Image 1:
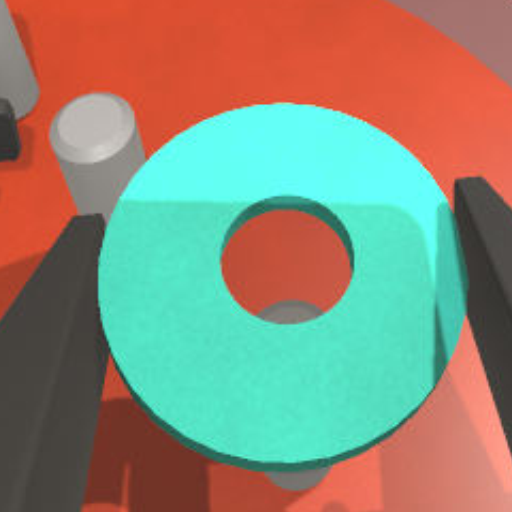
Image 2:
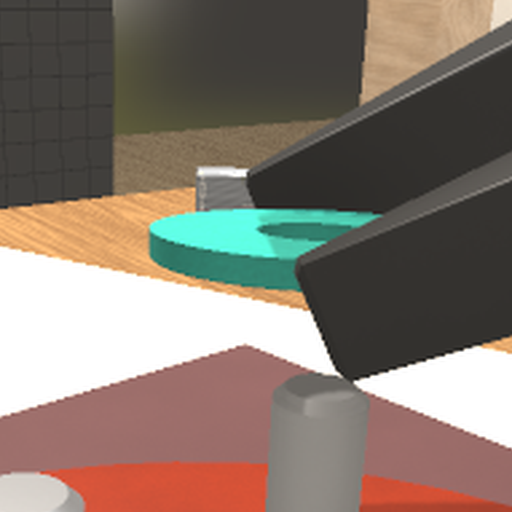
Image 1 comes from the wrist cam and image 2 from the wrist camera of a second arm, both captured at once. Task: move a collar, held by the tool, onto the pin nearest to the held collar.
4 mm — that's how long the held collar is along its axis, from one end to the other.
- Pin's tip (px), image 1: (290, 344)
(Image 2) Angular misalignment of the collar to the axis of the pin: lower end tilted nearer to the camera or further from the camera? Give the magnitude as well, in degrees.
Nearer, 5.7°
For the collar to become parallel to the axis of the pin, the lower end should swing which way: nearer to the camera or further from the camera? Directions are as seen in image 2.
Further
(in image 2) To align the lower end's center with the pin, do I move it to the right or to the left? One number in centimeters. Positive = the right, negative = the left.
+0.24
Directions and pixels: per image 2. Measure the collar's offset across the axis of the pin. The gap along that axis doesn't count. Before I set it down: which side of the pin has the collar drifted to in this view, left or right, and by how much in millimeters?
Left, 2.4 millimeters
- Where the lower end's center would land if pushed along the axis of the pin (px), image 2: (306, 386)
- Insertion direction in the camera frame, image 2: [-0.05, 0.91, 0.41]
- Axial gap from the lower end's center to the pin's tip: 2.11 cm
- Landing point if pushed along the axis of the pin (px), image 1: (289, 328)
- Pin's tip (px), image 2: (321, 386)
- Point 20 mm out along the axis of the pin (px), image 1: (286, 290)
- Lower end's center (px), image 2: (315, 259)
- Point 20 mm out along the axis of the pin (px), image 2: (330, 267)
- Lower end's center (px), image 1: (285, 270)
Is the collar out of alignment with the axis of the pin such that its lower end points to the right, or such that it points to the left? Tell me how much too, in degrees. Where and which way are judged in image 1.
Left, 5.8°
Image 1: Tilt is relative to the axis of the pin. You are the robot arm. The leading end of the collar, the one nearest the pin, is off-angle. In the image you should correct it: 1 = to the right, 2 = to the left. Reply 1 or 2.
1
